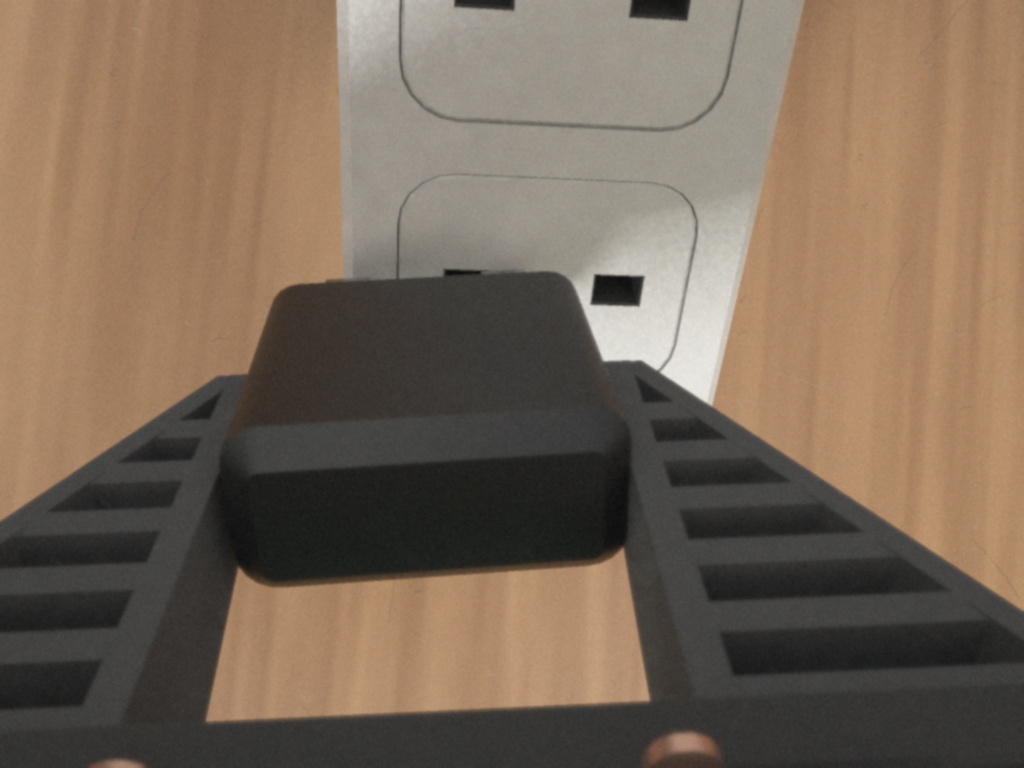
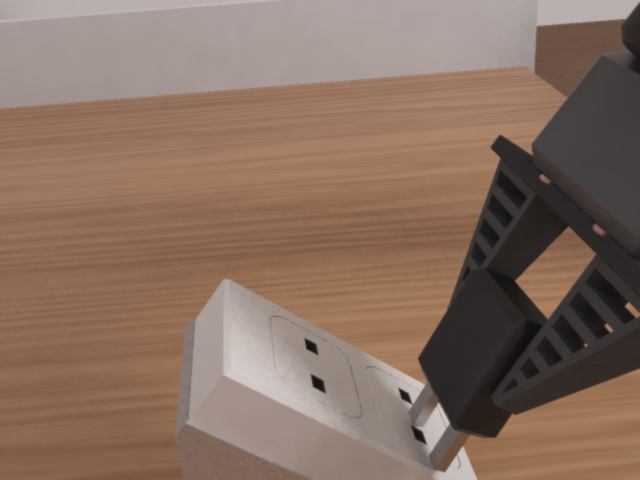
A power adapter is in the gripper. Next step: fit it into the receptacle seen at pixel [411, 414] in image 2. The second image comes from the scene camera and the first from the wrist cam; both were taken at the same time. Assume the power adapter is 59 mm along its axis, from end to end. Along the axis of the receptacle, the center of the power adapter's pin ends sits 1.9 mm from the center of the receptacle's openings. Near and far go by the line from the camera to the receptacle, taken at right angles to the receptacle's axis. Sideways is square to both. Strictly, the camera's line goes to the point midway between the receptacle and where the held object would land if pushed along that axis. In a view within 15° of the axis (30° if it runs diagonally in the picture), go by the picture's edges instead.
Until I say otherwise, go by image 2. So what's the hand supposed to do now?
Swing the power adapter's tail end 7.0° right and 4.1° farther from the camera, pivoting on its leading end. Turn it 5.0° clockwise, as seen from its tail end. Shift the power adapter 9.2 mm left and 14.5 mm farther from the camera. Then guide it straight in.
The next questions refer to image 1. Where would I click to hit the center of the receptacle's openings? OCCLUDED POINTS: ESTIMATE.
(543, 288)
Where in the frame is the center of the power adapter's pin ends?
(426, 286)
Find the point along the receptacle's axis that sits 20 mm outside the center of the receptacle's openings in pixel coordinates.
(557, 362)
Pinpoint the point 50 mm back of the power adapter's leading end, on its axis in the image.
(430, 467)
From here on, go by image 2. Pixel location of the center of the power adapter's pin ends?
(424, 442)
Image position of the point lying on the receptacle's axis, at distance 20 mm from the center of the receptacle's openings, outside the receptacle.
(446, 373)
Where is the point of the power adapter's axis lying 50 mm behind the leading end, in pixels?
(503, 320)
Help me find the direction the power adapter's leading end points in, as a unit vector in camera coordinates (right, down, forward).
[-0.44, 0.84, 0.32]
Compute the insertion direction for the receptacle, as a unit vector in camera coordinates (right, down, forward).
[-0.56, 0.77, 0.29]
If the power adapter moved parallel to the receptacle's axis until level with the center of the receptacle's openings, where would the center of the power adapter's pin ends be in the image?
(421, 446)
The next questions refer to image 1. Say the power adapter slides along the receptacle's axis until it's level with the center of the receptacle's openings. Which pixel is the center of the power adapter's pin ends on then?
(426, 279)
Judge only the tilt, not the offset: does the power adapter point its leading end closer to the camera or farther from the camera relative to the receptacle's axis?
farther
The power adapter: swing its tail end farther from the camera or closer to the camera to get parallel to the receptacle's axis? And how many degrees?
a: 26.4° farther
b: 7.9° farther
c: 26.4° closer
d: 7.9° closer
b
